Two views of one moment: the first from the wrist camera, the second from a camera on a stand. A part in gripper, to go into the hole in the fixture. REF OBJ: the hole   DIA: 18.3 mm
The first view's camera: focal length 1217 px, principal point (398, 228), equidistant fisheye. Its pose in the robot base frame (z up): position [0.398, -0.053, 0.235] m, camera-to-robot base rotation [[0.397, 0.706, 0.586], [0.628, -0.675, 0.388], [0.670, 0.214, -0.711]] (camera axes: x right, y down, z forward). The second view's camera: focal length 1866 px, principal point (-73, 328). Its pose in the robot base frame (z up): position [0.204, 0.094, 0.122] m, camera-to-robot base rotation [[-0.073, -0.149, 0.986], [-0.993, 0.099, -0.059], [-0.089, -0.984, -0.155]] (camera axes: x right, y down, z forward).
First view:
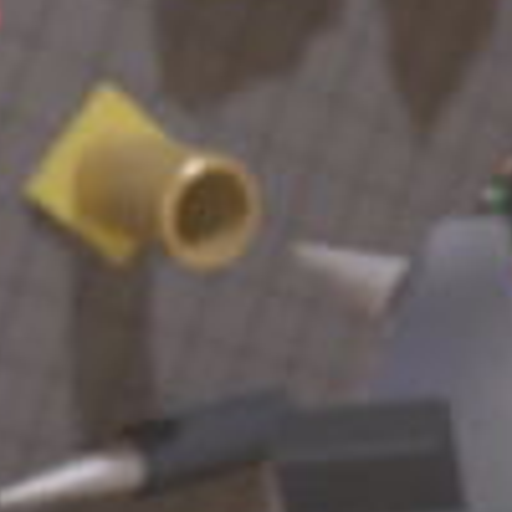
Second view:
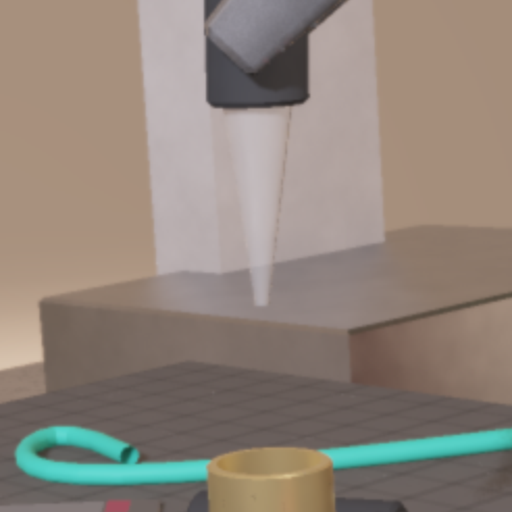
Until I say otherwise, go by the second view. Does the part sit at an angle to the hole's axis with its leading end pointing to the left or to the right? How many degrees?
left, 2°
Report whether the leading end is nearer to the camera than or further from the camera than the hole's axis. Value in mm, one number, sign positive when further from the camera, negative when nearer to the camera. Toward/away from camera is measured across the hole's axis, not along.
0.9
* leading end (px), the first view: (298, 251)
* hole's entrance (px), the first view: (212, 213)
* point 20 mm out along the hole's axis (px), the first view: (273, 236)
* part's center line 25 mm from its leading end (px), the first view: (386, 287)
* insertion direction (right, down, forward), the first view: [-0.67, -0.21, 0.71]
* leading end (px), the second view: (262, 304)
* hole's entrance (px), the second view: (268, 461)
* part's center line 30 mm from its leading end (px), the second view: (258, 131)
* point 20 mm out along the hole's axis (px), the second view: (261, 349)
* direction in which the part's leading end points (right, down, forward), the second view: [0.05, 0.98, 0.18]
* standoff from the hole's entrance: 27.8 mm
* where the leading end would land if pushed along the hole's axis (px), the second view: (271, 460)
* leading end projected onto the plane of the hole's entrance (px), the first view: (211, 218)
